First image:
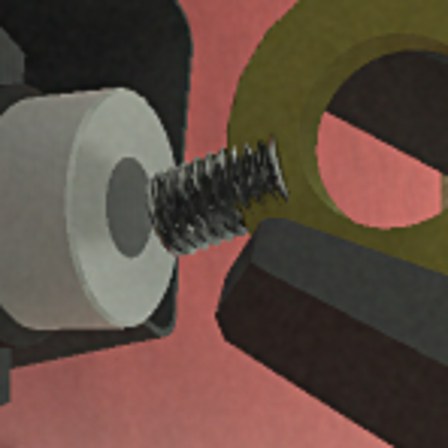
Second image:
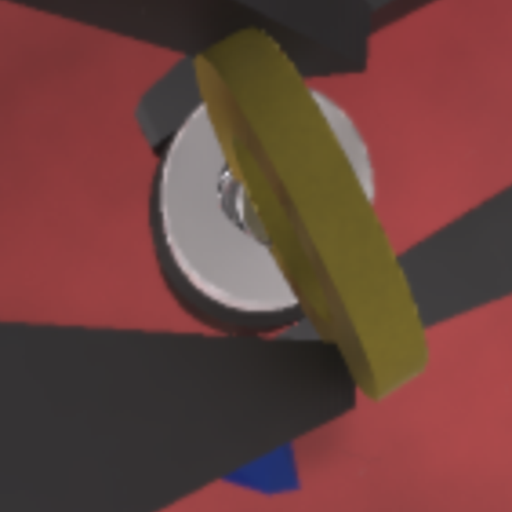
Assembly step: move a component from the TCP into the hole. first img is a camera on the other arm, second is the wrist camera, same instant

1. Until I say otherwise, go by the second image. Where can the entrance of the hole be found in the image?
[268, 191]

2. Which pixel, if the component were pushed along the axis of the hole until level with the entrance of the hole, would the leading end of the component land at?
[254, 189]

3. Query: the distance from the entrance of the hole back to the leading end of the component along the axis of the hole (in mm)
3.1 mm

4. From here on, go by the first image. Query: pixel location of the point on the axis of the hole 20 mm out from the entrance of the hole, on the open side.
[342, 196]

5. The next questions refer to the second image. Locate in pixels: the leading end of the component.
[255, 185]

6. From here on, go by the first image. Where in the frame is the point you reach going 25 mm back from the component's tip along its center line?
[430, 125]

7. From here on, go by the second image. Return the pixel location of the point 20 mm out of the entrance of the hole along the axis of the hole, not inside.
[283, 157]

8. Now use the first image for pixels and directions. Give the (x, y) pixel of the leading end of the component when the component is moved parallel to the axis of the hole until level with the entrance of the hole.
[136, 218]

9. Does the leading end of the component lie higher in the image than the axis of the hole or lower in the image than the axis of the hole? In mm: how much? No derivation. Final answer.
Lower, 1.0 mm

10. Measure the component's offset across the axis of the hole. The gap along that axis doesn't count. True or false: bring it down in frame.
False

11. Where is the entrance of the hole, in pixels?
[130, 207]

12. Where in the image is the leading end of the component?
[166, 216]

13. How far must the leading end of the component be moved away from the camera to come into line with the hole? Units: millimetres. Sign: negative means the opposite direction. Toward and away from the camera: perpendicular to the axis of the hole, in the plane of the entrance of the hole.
-1.0

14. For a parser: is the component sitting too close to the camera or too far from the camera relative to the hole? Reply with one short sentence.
It is too far from the camera.

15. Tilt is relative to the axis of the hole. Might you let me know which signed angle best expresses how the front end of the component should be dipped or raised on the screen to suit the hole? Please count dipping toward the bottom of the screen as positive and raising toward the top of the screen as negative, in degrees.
-15°

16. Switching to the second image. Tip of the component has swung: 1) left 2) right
1

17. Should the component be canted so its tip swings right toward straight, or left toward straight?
Right
